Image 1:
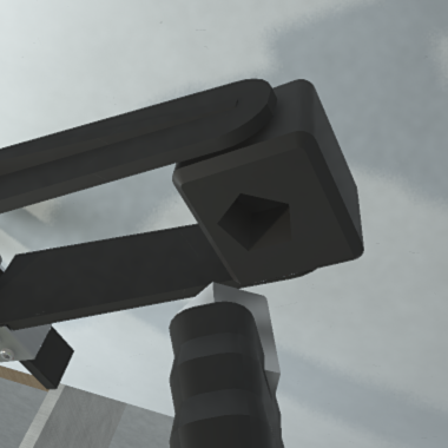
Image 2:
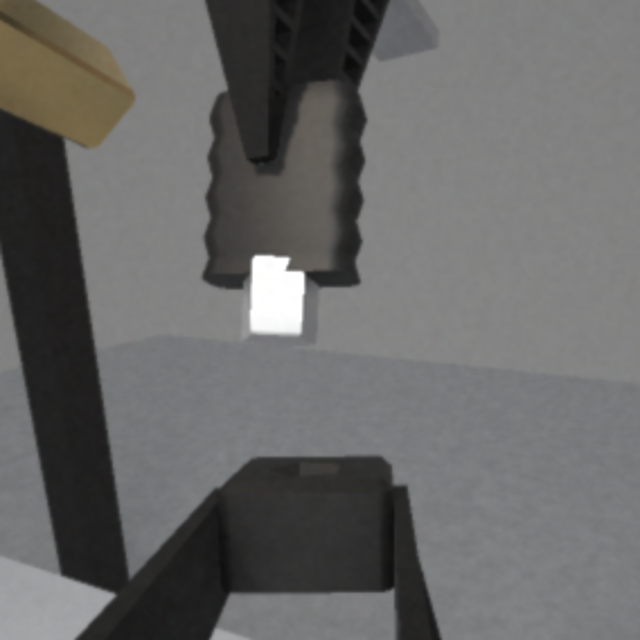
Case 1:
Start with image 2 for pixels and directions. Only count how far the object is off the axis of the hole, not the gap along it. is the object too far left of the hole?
yes
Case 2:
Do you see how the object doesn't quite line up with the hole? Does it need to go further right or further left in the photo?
It needs to go further right.
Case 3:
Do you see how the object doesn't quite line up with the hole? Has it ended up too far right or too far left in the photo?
It's ended up too far left.
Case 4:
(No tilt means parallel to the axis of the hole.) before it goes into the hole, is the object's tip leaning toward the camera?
yes
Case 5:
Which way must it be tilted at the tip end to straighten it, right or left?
right
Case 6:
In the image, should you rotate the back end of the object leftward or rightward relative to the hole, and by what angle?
Leftward, 4°
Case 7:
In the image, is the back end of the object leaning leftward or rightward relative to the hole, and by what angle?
Rightward, 4°
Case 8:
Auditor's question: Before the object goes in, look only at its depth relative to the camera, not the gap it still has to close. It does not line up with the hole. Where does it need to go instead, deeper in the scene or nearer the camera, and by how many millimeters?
Deeper in the scene, 1.7 mm
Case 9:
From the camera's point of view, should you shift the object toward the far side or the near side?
The far side
